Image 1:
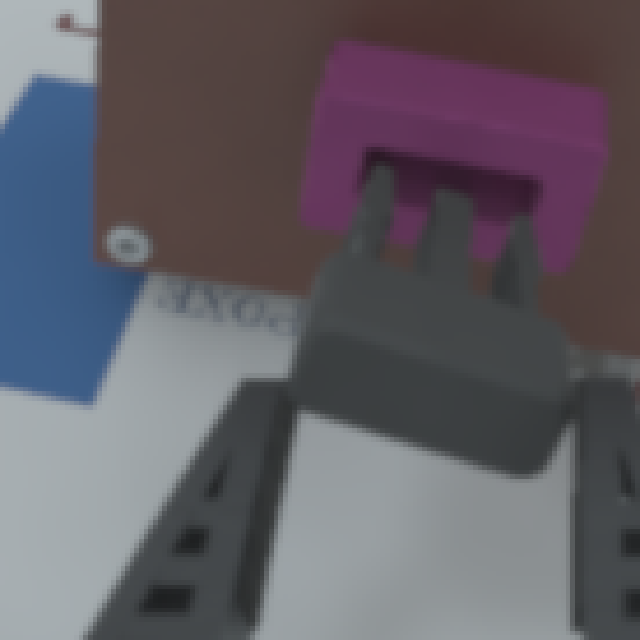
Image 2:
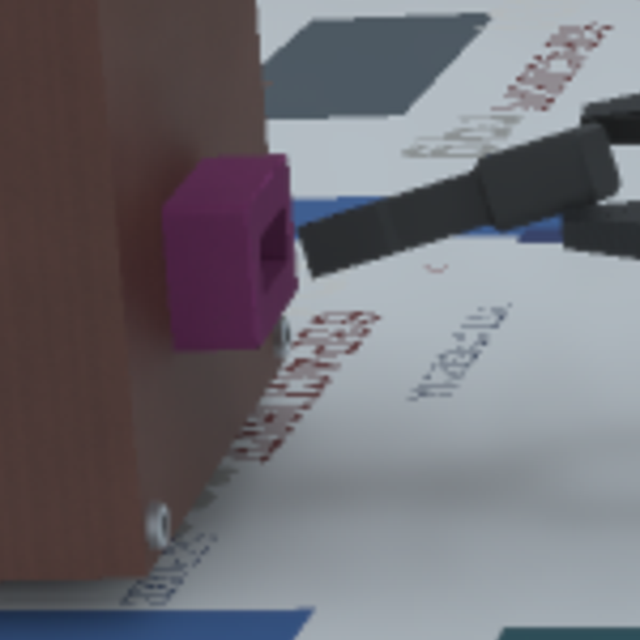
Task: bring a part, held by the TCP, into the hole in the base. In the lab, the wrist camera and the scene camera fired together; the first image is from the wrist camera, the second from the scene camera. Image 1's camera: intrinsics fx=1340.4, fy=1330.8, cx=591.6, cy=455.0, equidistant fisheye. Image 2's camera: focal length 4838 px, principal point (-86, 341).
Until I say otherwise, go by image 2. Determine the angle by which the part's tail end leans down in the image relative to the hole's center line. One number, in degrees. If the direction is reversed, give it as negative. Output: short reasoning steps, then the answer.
Tip at (318, 247)
30 mm back along its center line: (527, 183)
If it were straight, that would be at (538, 239)
The difference has a component of 56.3 px up in the image
At about 7.44 px/mm, that's 56.3 / 7.44 = 7.6 mm
Its tail end leans asin(7.6 / 30) = 15° that way, so its tip points down in the image
=> -15
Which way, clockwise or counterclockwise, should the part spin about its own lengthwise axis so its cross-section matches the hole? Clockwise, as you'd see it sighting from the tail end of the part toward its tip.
Counterclockwise
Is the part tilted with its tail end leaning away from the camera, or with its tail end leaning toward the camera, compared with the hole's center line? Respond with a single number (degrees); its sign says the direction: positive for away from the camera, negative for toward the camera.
-4
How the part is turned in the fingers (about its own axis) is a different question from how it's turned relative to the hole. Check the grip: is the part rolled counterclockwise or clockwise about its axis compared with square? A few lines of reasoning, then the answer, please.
Across its tip, its midline runs from (310, 221) to (326, 273)
Square in the fingers, that would run from (308, 224) to (328, 270)
So it's rolled about 23° clockwise
=> Clockwise
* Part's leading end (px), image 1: (444, 220)
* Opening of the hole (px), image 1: (448, 188)
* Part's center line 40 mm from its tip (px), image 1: (429, 404)
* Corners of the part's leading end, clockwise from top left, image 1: (377, 164), (534, 219), (509, 274), (355, 221)
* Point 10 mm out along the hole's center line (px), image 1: (441, 241)
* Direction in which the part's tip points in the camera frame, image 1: [-0.06, -0.56, 0.83]
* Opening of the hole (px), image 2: (274, 249)
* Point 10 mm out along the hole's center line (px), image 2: (346, 246)
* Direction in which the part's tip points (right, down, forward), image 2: [-0.91, 0.28, 0.30]
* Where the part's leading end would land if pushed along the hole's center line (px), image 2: (274, 249)
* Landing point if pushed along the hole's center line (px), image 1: (449, 187)
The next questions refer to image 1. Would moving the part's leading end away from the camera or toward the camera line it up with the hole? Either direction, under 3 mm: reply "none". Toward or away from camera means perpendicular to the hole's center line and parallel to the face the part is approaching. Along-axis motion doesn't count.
none
